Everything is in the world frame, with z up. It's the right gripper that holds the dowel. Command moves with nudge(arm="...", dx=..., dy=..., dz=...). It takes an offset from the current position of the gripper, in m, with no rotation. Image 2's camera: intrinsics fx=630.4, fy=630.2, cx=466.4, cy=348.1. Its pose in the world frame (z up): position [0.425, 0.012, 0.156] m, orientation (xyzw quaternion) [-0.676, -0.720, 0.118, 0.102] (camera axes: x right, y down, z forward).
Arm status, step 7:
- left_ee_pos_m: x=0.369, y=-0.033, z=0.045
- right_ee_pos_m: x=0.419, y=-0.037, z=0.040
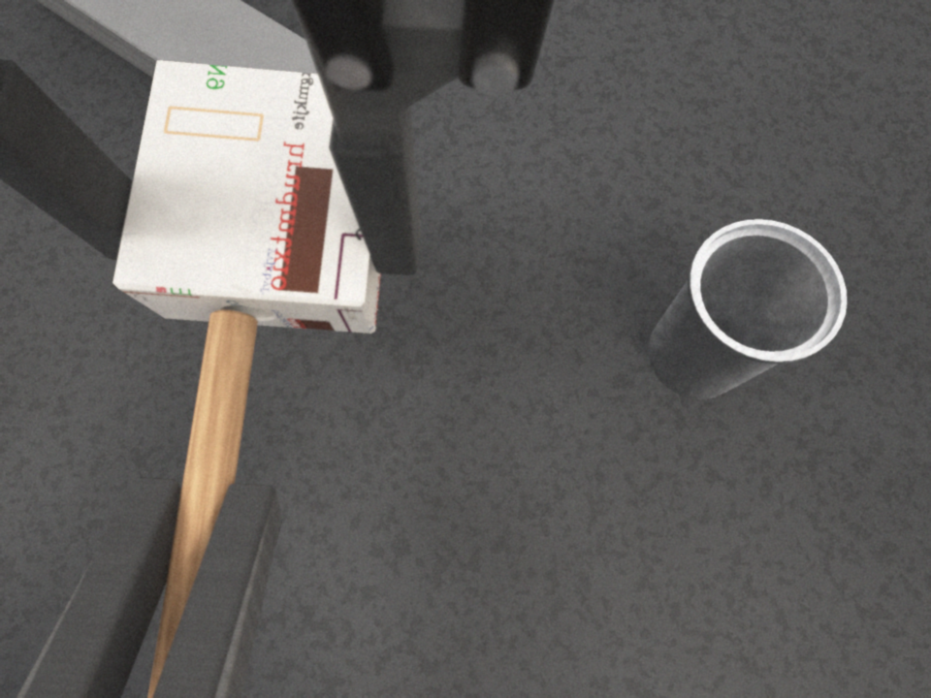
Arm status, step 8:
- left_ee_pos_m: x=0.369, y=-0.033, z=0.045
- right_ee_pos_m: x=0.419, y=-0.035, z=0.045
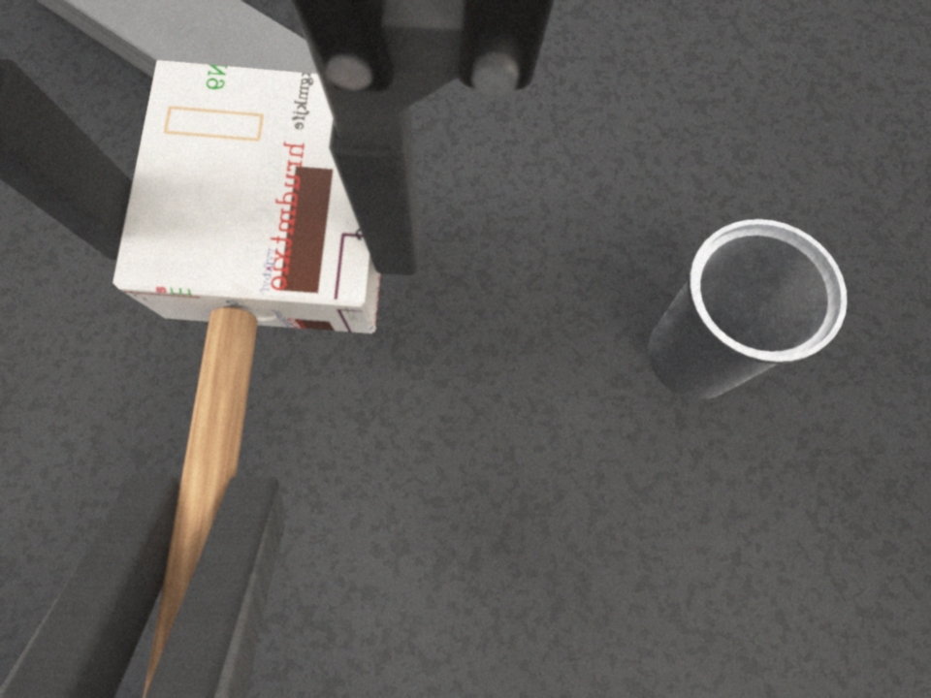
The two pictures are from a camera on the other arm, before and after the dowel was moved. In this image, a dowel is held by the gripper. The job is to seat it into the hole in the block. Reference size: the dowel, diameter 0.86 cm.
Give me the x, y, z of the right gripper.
x=0.419, y=-0.035, z=0.045
